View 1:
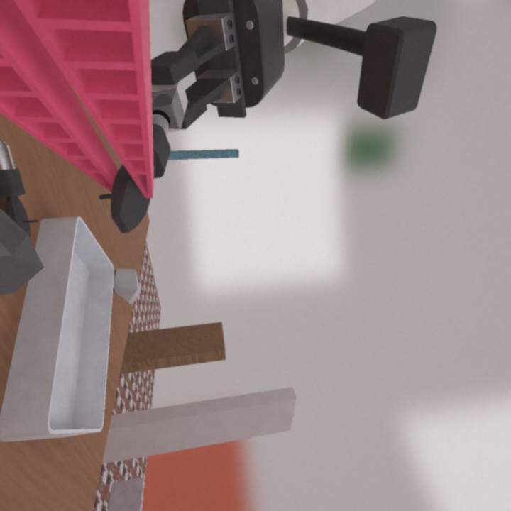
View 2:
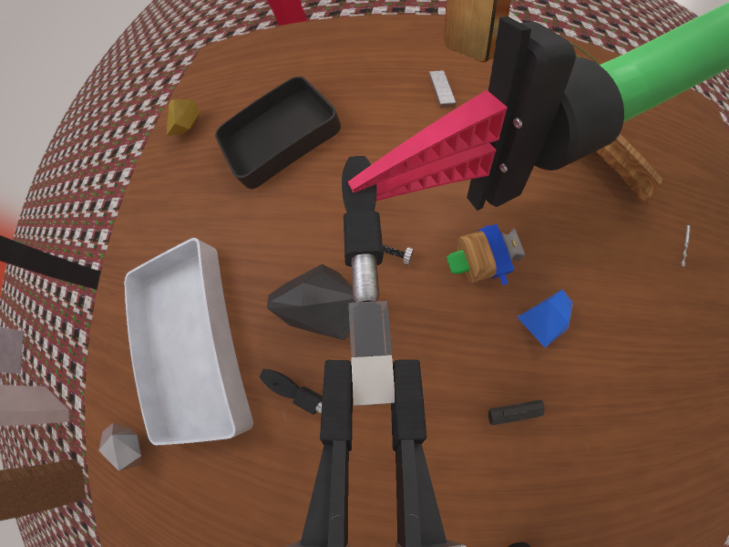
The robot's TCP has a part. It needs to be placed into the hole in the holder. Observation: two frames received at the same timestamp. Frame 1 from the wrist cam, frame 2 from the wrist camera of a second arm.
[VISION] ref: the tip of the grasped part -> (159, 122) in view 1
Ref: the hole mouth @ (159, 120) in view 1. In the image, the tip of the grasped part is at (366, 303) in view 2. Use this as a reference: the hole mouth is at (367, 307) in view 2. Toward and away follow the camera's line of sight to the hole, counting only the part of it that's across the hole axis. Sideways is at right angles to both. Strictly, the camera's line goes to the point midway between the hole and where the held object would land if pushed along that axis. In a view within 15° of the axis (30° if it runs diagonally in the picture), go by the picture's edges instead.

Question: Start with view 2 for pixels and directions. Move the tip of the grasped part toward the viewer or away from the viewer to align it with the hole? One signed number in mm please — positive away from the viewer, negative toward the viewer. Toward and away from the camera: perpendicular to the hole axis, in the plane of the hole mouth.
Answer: 0

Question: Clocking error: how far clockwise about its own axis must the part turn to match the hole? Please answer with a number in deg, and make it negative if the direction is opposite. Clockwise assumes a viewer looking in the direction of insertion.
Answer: 0

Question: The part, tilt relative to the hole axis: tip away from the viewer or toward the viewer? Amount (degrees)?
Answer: 0°
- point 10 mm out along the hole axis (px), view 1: (155, 130)
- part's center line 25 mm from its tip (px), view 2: (362, 245)
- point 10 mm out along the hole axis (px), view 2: (365, 283)
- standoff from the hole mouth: 2 mm
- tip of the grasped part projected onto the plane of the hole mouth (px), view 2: (367, 307)
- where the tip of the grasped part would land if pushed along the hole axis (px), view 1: (159, 120)
